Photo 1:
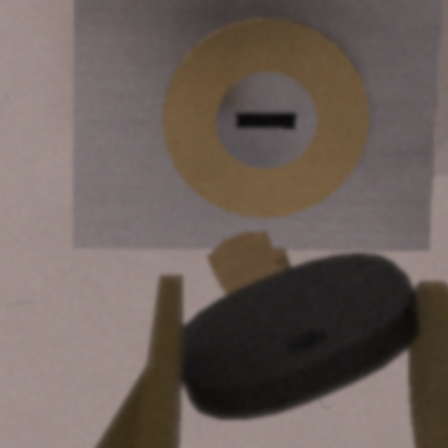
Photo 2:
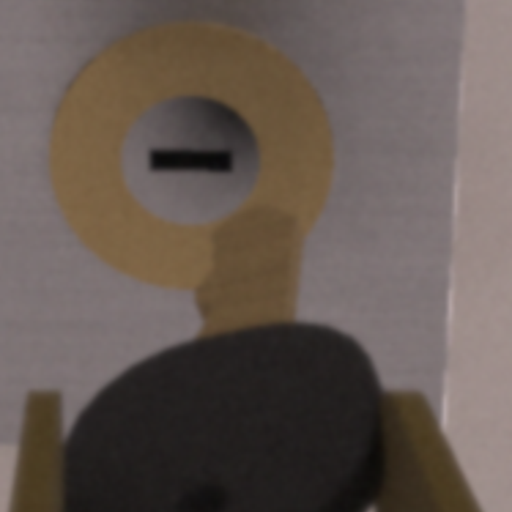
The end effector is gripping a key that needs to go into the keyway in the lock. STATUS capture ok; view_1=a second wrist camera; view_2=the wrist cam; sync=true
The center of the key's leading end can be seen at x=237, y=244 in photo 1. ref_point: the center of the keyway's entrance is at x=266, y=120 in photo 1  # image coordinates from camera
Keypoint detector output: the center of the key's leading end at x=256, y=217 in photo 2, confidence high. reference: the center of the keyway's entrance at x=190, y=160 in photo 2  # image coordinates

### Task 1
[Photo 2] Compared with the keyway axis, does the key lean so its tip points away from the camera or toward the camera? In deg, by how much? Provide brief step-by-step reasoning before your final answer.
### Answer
Tip at x=256, y=217
30 mm back along its center line: x=219, y=452
If it were straight, that would be at x=278, y=400
The difference has a component of 53.2 px away from the camera
At about 12.84 px/mm, that's 53.2 / 12.84 = 4.1 mm
Its back end leans asin(4.1 / 30) = 8° that way, so its tip points toward the camera
Answer: 8 degrees toward
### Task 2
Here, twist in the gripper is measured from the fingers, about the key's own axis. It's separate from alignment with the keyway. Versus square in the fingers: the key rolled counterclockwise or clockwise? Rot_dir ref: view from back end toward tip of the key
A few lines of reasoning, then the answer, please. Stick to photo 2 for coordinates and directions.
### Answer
Across its tip, its midline runs from x=243, y=220 to x=270, y=213
Square in the fingers, that would run from x=242, y=215 to x=271, y=218
So it's rolled about 21° counterclockwise
Answer: counterclockwise
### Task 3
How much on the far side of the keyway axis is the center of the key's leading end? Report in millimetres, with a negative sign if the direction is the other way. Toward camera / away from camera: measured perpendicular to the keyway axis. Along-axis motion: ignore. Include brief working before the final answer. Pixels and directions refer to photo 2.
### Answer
Photo 2: tip at x=256, y=217, keyway at x=190, y=160
Photo 1: tip at x=237, y=244, keyway at x=266, y=120
Let g be the gap along the axis, d the offset away from photo 2's camera, and s the offset to the right in photo 2
s ≈ 5.8 mm
In photo 2 it looks 4.9 mm out along the axis: 0.39 g + 0.92 d - 0.04 s = 4.9
In photo 1 it looks 13.6 mm out along the axis: 0.33 g - 0.93 d - 0.15 s = 13.6
Solving: g = 27.1 mm, d = -5.9 mm
Answer: -5.9
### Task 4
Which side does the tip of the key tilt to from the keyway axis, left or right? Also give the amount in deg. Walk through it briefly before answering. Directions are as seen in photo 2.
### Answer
Tip at x=256, y=217
30 mm back along its center line: x=219, y=452
If it were straight, that would be at x=278, y=400
The difference has a component of 61.9 px left
At about 14.43 px/mm, that's 61.9 / 14.43 = 4.3 mm
Its back end leans asin(4.3 / 30) = 8° that way, so its tip points right
Answer: 8 degrees right
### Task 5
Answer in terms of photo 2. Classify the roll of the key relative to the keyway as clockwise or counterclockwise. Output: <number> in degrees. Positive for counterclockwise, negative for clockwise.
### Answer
20
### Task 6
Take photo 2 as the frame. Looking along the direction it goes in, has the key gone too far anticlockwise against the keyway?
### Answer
Yes
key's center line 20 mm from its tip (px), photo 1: x=272, y=297
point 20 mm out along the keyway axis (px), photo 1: x=277, y=172
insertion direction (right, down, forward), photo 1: [-0.02, -0.18, 0.98]
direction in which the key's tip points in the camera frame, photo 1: [-0.16, -0.03, 0.99]
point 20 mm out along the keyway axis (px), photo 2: x=193, y=245
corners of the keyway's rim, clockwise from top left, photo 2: x=149, y=149, x=232, y=150, x=232, y=171, x=149, y=170
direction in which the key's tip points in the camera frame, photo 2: [0.18, -0.39, 0.90]
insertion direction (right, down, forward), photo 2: [0.05, -0.25, 0.97]
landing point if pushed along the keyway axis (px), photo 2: x=243, y=103
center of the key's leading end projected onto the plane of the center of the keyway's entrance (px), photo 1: x=227, y=162
